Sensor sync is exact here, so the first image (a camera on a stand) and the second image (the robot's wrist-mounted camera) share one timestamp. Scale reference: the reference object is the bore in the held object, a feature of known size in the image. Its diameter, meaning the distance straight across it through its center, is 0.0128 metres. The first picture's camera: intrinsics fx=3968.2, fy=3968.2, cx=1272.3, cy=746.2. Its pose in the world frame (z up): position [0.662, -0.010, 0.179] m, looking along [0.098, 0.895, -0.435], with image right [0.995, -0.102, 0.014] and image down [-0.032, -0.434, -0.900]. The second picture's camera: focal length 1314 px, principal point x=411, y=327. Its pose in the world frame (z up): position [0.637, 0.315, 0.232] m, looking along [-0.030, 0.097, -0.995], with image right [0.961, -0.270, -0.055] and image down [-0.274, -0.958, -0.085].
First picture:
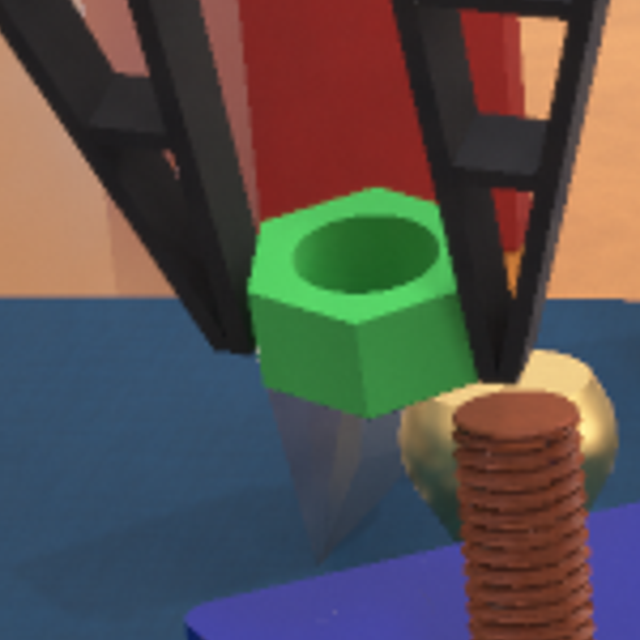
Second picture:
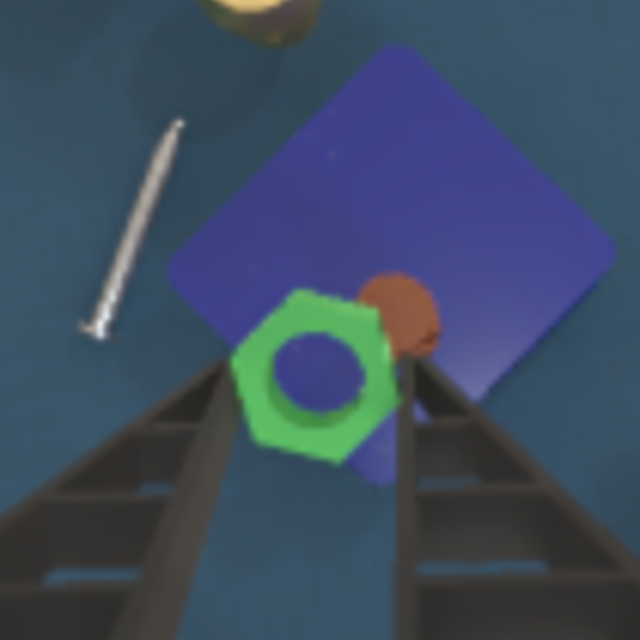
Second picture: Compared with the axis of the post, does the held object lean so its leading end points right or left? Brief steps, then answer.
Leading end at x=320, y=366
10 mm back along its center line: x=315, y=380
If it were straight, that would be at x=311, y=362
The difference has a component of 4.2 px right
At about 7.81 px/mm, that's 4.2 / 7.81 = 0.5 mm
Its upper end leans asin(0.5 / 10) = 3° that way, so its leading end points left
Answer: Left
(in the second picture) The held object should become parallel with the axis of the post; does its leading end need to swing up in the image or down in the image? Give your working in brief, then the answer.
Leading end at x=320, y=366
10 mm back along its center line: x=315, y=380
If it were straight, that would be at x=311, y=362
The difference has a component of 18.3 px down in the image
At about 7.77 px/mm, that's 18.3 / 7.77 = 2.4 mm
Its upper end leans asin(2.4 / 10) = 14° that way, so its leading end points up in the image
Answer: Down
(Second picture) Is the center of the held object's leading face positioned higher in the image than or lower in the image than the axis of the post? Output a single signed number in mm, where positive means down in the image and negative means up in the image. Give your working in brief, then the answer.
Leading end at x=320, y=366, post at x=393, y=313
Gap along the axis ≈ 8.0 mm
Pushed straight on, it lands at x=327, y=369
Its miss has a component of 55.7 px down in the image
Scale that way ≈ 7.01 px/mm
Offset = 55.7 / 7.01 = 7.9 mm
Answer: 7.9
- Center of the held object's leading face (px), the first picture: x=379, y=350
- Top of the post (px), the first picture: x=515, y=410
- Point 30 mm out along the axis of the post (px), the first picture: x=492, y=92
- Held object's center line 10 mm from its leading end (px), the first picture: x=366, y=255
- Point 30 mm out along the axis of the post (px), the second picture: x=376, y=289
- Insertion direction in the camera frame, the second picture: [0.06, 0.09, 0.99]
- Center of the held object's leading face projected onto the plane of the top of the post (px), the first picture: x=387, y=434
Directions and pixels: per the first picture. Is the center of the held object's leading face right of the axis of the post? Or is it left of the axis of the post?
Left
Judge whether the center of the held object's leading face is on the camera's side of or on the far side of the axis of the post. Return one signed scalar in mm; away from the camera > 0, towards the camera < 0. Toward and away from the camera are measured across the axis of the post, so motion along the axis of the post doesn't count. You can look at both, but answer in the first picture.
-3.9
